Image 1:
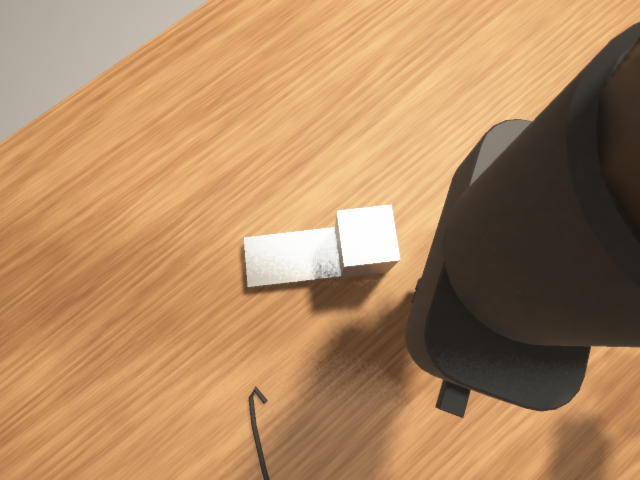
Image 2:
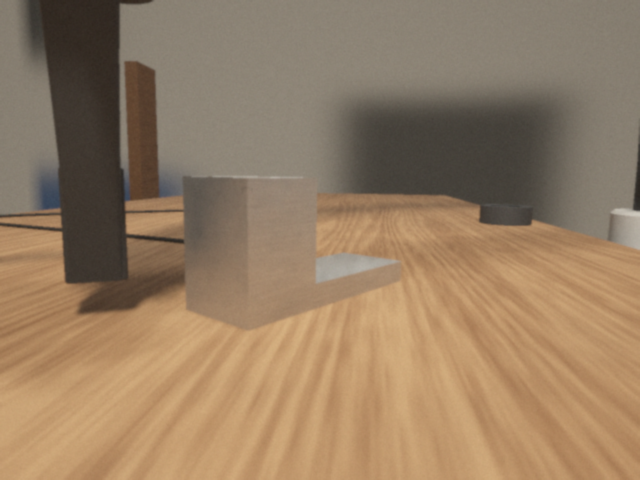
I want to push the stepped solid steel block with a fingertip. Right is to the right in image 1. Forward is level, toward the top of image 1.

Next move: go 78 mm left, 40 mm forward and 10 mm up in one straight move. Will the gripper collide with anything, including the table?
Yes
